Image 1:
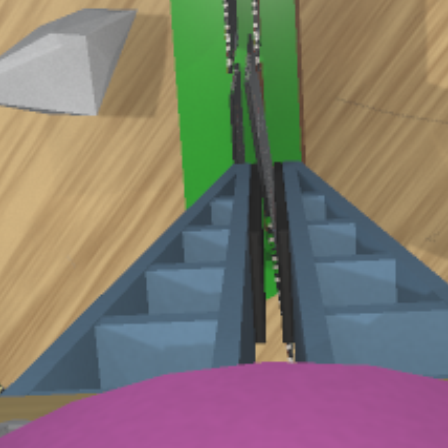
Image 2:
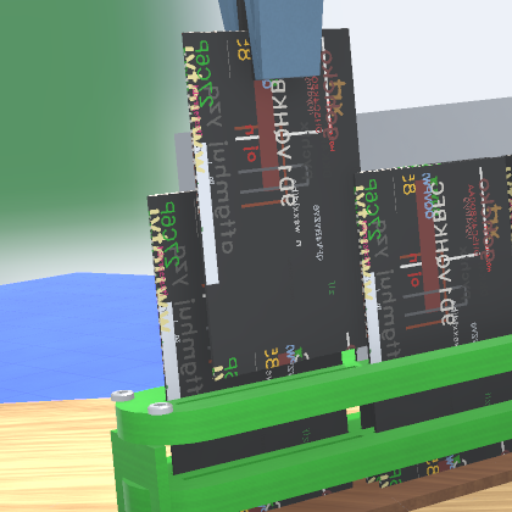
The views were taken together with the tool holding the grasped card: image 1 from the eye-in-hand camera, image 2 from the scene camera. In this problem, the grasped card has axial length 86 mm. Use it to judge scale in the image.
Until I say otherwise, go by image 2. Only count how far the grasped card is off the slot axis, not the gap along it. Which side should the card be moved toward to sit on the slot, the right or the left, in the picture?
left
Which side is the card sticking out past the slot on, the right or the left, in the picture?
right
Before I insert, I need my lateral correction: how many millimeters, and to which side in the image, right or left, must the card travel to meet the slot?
7.8 mm, left
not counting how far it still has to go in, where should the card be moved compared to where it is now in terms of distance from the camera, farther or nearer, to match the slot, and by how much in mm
nearer, 3.8 mm
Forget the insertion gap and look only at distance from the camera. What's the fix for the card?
Move it toward the camera.
